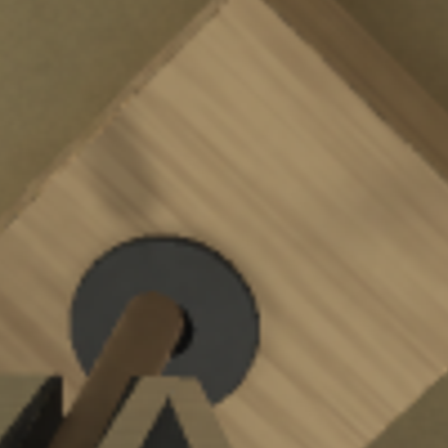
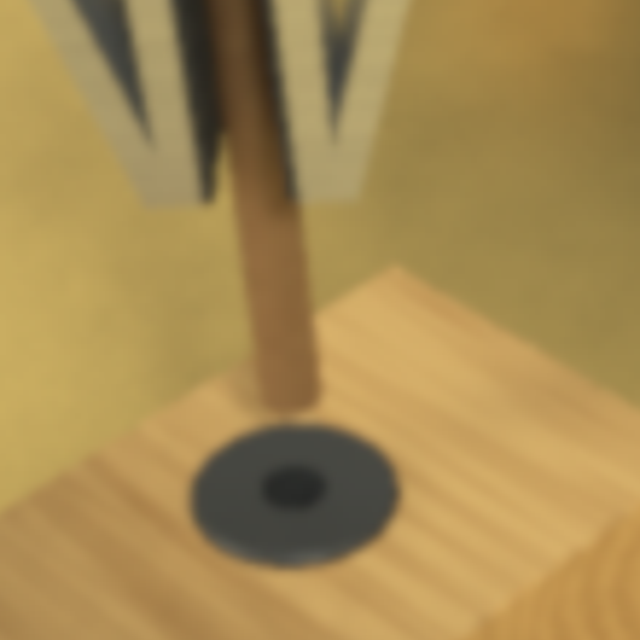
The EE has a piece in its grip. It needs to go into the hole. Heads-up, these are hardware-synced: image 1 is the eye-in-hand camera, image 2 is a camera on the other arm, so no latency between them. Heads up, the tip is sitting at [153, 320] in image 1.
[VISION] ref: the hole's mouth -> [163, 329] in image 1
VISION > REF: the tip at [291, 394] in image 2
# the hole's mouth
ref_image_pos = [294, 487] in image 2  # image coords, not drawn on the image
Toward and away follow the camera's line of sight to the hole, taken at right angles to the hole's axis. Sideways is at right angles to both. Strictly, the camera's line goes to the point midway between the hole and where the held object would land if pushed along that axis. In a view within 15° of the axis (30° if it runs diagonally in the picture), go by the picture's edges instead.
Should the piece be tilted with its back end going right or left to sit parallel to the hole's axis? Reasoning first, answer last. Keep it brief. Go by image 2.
Tip at [291, 394]
30 mm back along its center line: [254, 101]
If it were straight, that would be at [267, 95]
The difference has a component of 13.3 px left
At about 13.0 px/mm, that's 13.3 / 13.0 = 1.0 mm
Its back end leans asin(1.0 / 30) = 2° that way, so its tip points right
Answer: right

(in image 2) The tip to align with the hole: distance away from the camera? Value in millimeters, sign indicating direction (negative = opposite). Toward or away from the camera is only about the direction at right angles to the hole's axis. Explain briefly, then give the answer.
Image 2: tip at [291, 394], hole at [294, 487]
Image 1: tip at [153, 320], hole at [163, 329]
Let g be the gap along the axis, d the offset away from image 2's camera, and s the offset to the right in image 2
s ≈ 0.4 mm
In image 2 it looks 7.9 mm out along the axis: 0.75 g + 0.67 d = 7.9
In image 1 it looks -0.4 mm out along the axis: 0.32 g - 0.83 d - 0.45 s = -0.4
Solving: g = 7.7 mm, d = 3.2 mm
Answer: -3.2
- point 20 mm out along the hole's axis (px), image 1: [135, 397]
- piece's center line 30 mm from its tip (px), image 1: [92, 439]
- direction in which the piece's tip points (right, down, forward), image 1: [0.01, -0.33, 0.94]
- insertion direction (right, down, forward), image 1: [-0.02, -0.31, 0.95]
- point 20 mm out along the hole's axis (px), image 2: [279, 304]
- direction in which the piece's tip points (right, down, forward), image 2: [0.04, 0.70, 0.71]
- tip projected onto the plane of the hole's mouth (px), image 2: [296, 462]
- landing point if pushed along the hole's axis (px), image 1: [163, 296]

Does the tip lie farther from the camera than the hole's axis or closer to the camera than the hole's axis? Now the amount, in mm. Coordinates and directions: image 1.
closer, 3.1 mm
